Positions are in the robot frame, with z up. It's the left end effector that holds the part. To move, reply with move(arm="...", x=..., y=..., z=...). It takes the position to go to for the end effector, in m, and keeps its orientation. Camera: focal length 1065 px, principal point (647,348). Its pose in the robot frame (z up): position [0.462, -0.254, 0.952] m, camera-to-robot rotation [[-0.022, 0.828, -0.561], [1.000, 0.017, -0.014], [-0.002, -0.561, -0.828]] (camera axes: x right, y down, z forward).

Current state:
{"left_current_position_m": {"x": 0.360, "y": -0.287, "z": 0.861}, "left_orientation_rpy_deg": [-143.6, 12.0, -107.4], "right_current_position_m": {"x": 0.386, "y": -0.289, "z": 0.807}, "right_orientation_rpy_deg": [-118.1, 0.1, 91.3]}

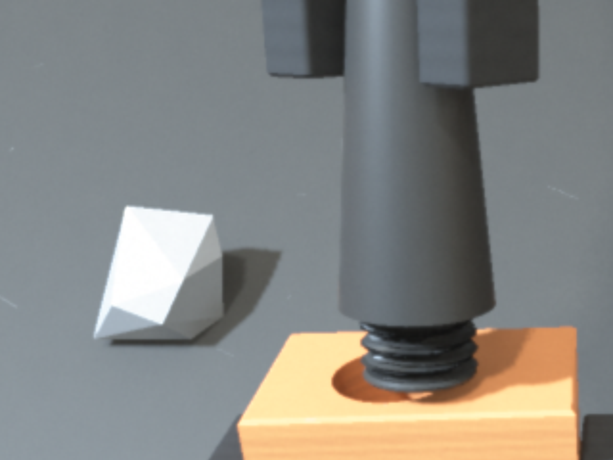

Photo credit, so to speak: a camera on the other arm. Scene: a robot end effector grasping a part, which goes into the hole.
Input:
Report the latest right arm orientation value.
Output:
[-118.1, 0.1, 91.3]
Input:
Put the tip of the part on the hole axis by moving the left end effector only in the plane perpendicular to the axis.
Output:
move(arm="left", x=0.357, y=-0.292, z=0.859)
